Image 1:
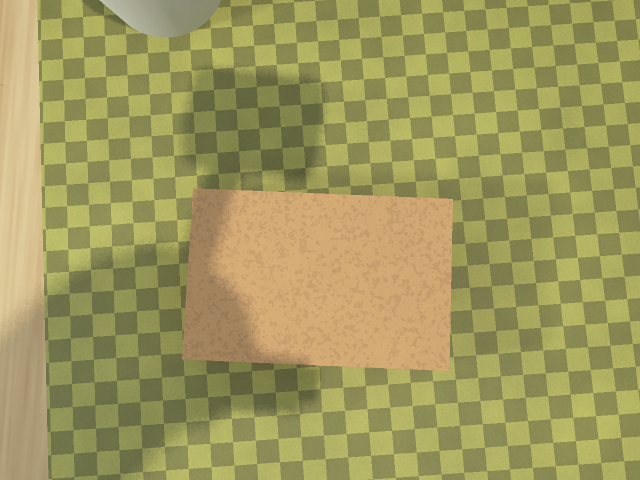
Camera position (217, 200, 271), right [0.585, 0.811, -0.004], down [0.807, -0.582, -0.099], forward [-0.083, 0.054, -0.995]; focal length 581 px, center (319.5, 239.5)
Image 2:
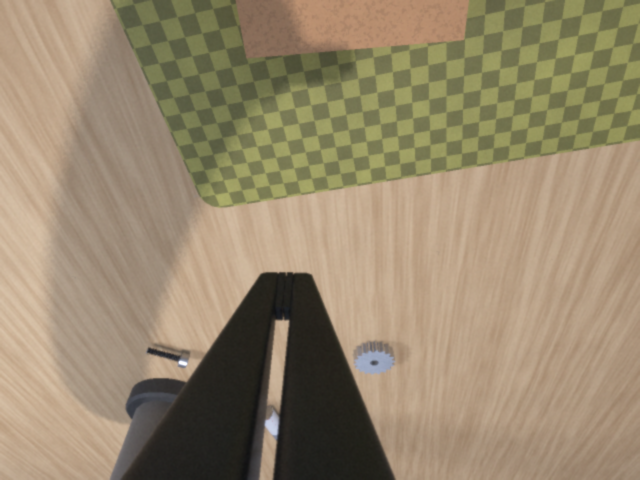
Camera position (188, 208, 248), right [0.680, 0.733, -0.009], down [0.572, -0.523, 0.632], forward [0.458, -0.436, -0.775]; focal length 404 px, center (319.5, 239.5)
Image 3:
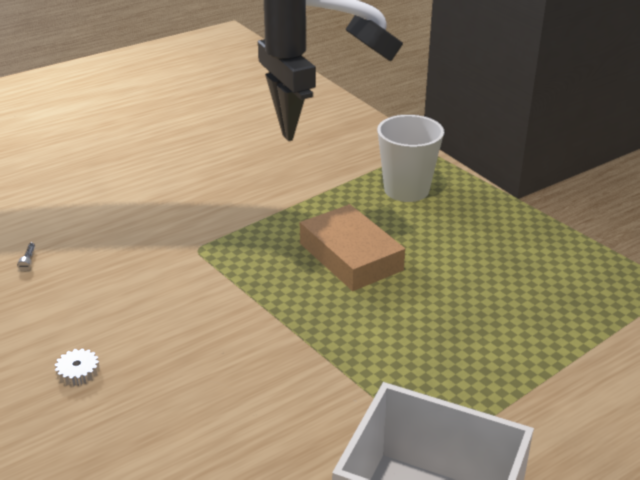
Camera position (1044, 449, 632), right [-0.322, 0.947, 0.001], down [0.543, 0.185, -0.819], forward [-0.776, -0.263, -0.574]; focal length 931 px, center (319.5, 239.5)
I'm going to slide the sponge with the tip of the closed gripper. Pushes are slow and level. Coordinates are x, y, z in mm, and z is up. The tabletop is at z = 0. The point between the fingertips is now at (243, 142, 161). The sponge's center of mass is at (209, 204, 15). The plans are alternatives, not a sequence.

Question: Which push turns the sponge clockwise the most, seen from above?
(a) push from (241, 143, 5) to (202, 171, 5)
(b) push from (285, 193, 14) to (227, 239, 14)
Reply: (a)

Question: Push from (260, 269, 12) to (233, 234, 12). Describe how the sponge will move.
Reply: It slides along with almost no turn.

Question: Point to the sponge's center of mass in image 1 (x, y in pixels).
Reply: (319, 279)

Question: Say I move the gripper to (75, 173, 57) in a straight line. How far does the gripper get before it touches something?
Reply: All the way

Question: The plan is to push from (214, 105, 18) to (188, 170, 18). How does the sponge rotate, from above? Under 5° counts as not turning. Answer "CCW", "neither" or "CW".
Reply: CW

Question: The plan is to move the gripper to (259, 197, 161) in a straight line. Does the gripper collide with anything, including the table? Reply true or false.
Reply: false
